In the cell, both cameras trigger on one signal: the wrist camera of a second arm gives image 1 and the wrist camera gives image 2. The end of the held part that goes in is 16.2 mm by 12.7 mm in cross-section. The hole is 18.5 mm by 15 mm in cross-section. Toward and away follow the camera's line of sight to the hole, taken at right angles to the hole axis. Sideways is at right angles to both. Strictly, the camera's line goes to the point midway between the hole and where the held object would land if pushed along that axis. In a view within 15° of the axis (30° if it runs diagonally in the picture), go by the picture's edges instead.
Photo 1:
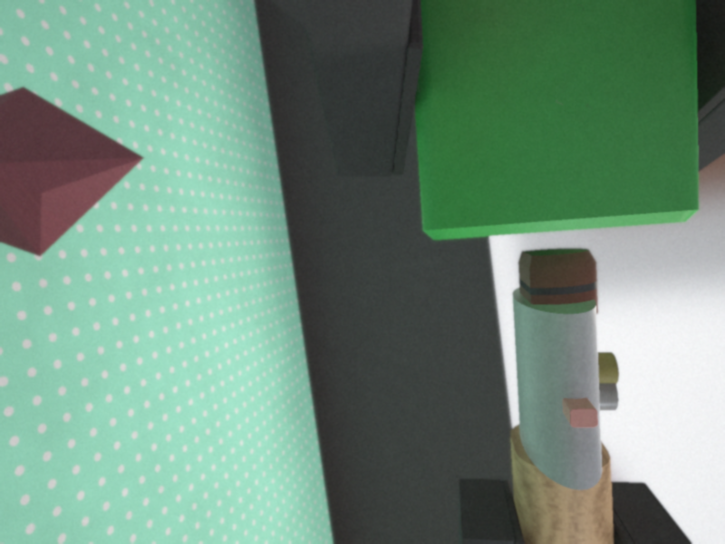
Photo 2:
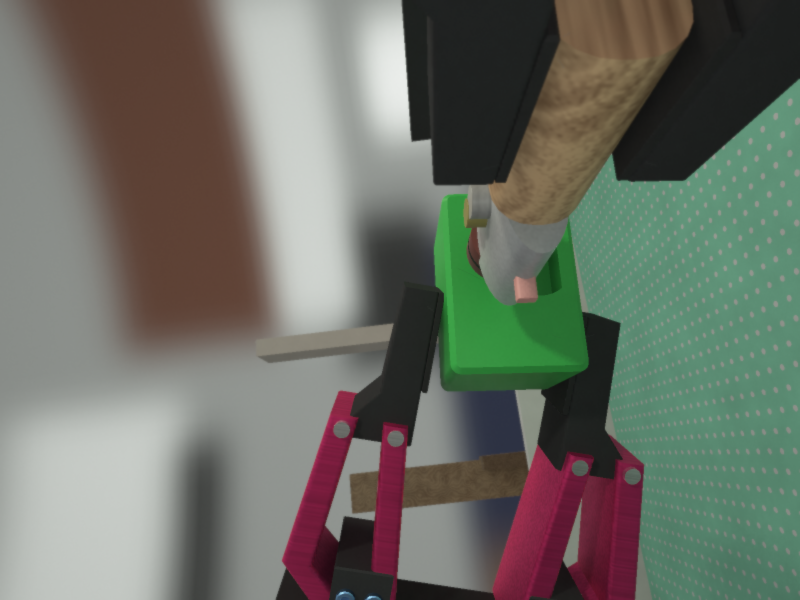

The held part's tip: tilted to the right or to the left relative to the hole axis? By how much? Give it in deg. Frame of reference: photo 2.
right, 1°
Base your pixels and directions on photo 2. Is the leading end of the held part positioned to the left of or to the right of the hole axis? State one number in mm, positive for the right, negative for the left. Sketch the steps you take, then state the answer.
Tip at (497, 255), hole at (536, 262)
Gap along the axis ≈ 4.4 mm
Pushed straight in, it lands at (494, 262)
Its miss has a component of 36.9 px to the left
Scale that way ≈ 3.86 px/mm
Offset = 36.9 / 3.86 = 9.6 mm
Answer: -9.6
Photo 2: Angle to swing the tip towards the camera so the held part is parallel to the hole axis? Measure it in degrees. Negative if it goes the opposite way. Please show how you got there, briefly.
If it were straight, the held part would be seen about 25° from end-on
It's seen about 26° from end-on
Its rear end leans 26 - 25 = 1° further from the camera, so its tip points nearer to the camera
Answer: -1
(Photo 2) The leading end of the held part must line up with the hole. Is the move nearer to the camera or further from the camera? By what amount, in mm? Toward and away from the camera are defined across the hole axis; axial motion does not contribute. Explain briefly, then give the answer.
Photo 2: tip at (497, 255), hole at (536, 262)
Photo 1: tip at (548, 251), hole at (485, 232)
Let g be the gap along the axis, d the offset away from photo 2's camera, and s the offset to the right in photo 2
s ≈ -9.5 mm
In photo 2 it looks -4.0 mm out along the axis: 0.44 g + 0.89 d + 0.07 s = -4.0
In photo 1 it looks 4.4 mm out along the axis: 1.0 g - 0.01 d + 0.01 s = 4.4
Solving: g = 4.4 mm, d = -5.9 mm
Answer: further, 5.9 mm
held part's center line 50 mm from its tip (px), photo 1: (559, 501)
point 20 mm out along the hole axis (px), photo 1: (491, 335)
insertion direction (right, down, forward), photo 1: [-0.08, -0.99, -0.08]
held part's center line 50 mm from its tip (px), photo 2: (550, 131)
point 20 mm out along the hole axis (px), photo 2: (559, 229)
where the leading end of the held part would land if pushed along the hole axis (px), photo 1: (547, 228)
